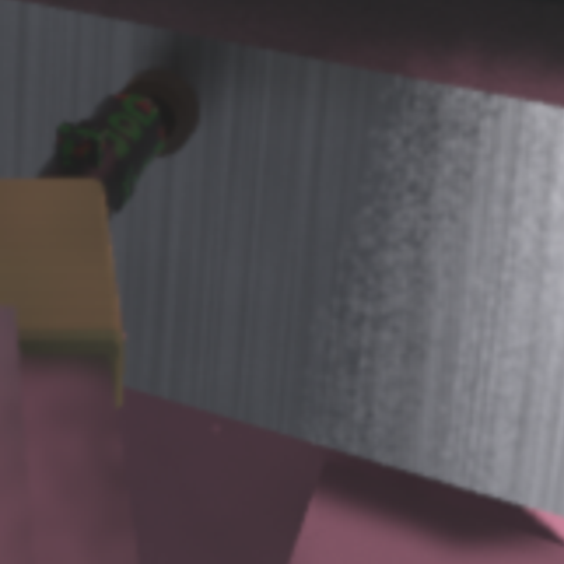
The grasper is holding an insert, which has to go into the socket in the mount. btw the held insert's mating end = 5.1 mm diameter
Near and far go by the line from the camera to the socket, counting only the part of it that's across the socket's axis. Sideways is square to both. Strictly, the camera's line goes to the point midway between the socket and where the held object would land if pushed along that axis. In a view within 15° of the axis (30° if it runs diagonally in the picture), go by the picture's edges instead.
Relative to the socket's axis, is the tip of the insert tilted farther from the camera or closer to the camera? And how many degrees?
Farther, 1°
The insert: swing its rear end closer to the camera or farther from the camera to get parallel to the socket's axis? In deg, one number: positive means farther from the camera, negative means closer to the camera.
1
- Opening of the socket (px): [151, 118]
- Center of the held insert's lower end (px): [142, 111]
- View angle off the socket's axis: 32°
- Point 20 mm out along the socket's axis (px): [93, 194]
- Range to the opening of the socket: 18.7 cm
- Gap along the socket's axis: 0.2 mm
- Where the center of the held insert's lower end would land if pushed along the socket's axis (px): [143, 111]
